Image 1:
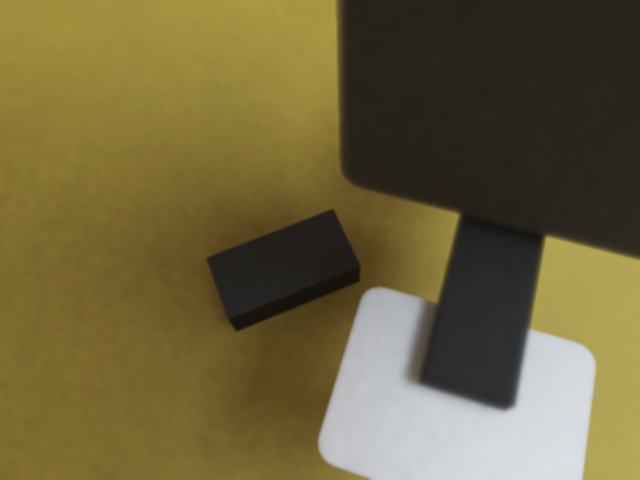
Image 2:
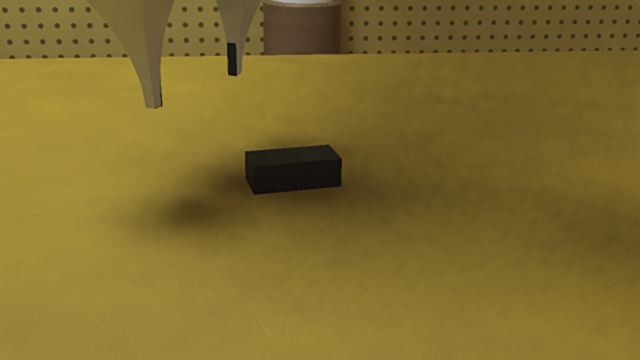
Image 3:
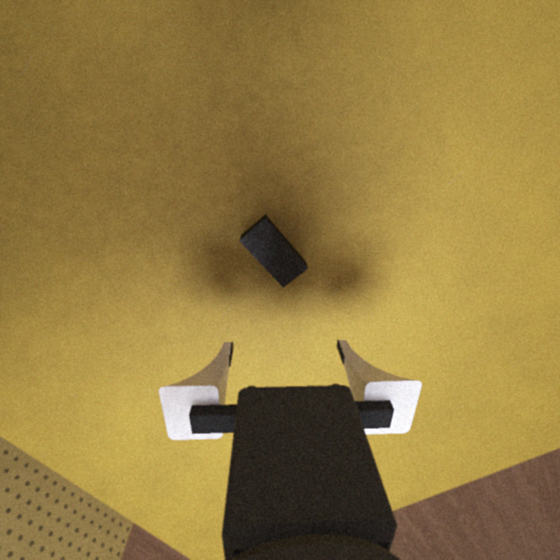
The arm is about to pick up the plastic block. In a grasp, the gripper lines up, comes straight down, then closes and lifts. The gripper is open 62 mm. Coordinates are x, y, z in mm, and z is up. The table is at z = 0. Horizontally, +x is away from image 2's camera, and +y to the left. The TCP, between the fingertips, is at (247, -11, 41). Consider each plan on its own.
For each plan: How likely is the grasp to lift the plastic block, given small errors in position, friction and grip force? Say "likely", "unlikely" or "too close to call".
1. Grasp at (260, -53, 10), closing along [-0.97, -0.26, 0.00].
unlikely
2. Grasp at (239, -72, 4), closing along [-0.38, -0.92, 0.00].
unlikely
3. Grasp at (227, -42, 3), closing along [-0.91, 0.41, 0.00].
unlikely
